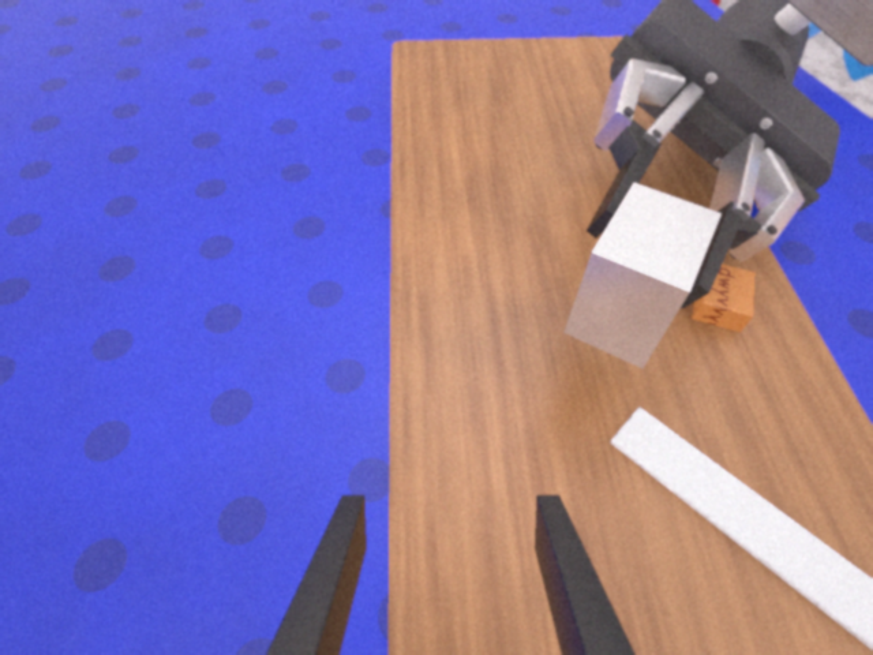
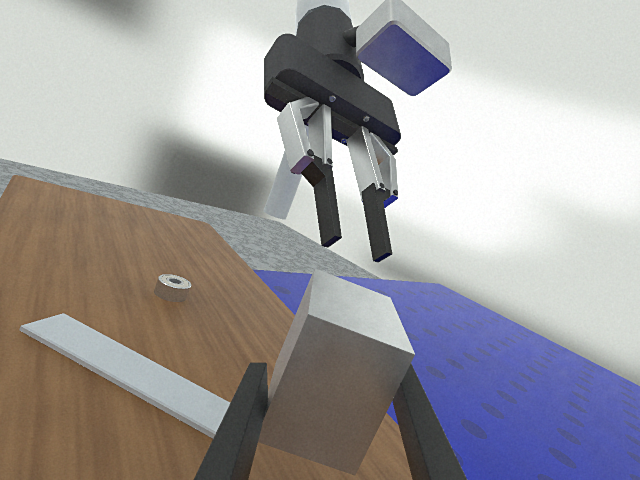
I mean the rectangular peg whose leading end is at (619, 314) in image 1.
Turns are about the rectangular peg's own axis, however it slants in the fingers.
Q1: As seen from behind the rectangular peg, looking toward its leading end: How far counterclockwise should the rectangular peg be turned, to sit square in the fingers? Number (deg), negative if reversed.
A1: +22
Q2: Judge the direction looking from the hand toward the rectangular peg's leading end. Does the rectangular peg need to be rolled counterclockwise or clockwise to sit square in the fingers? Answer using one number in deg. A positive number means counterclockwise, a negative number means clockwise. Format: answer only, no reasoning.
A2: +22
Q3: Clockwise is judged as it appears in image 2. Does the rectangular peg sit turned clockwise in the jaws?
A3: yes
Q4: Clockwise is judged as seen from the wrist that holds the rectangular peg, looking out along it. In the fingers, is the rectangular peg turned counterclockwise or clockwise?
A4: clockwise
